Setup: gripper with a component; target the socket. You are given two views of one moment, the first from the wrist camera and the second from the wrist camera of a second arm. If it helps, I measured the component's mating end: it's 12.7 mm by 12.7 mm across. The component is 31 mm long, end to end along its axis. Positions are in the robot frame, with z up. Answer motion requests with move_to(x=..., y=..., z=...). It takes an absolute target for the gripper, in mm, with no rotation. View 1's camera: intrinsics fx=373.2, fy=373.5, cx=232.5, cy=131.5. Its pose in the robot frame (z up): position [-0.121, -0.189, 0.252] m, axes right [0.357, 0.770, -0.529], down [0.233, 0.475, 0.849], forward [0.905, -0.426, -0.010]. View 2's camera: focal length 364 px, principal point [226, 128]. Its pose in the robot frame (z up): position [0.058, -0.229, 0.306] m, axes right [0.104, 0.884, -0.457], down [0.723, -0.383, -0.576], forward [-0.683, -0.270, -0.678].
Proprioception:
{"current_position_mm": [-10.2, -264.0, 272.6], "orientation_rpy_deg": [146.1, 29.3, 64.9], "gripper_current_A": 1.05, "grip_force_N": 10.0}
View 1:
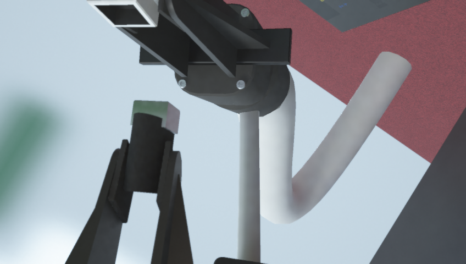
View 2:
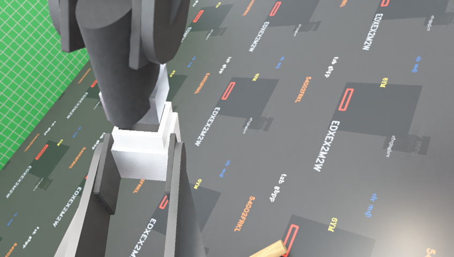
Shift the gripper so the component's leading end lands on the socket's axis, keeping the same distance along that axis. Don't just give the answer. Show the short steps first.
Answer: Now at [-10.2, -264.0, 272.6]
Move by [-20.0, -3.3, 2.5]
x: -10.2 - 20.0 = -30.2
y: -264.0 - 3.3 = -267.3
z: 272.6 + 2.5 = 275.1
=> move_to(x=-30.2, y=-267.3, z=275.1)
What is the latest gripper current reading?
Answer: 1.05 A
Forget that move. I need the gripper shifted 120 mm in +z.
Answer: move_to(x=-10.2, y=-264.0, z=392.6)
